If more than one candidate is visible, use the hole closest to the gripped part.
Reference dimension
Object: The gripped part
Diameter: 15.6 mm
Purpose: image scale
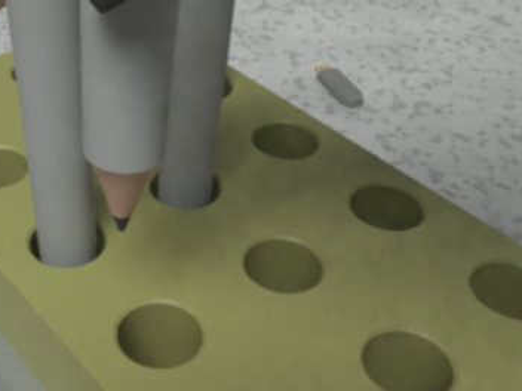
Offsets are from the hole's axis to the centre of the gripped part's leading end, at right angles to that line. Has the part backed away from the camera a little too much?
Yes
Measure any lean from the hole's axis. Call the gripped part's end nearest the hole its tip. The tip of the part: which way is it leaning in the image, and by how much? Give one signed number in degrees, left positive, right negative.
2°
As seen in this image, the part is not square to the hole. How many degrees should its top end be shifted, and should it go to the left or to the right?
2 degrees, to the left
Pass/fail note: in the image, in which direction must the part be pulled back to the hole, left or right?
Right
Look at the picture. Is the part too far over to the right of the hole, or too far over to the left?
left
